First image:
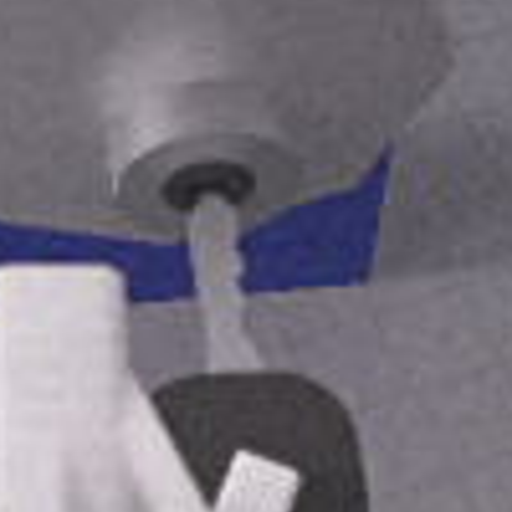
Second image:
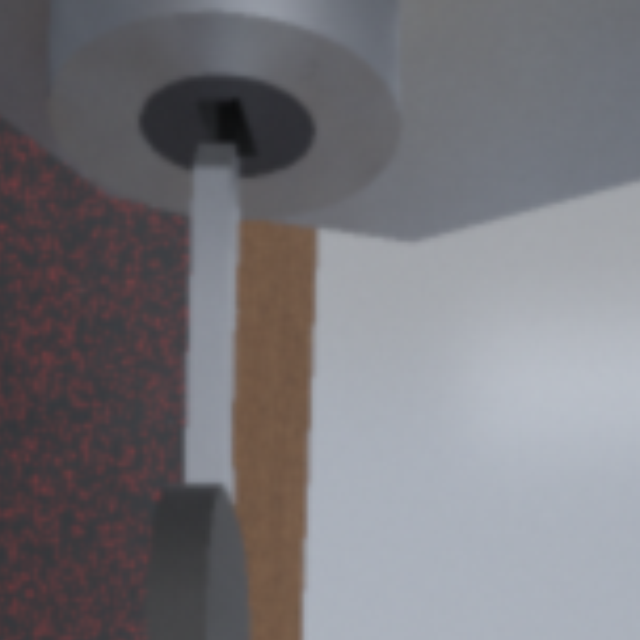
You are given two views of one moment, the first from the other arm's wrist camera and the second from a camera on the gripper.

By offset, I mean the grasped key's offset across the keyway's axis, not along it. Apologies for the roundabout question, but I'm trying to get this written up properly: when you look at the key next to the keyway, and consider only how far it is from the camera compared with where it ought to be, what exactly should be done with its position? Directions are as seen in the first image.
Move it closer to the camera
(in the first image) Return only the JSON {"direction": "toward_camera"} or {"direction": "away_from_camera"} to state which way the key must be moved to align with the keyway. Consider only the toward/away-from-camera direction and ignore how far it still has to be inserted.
{"direction": "toward_camera"}
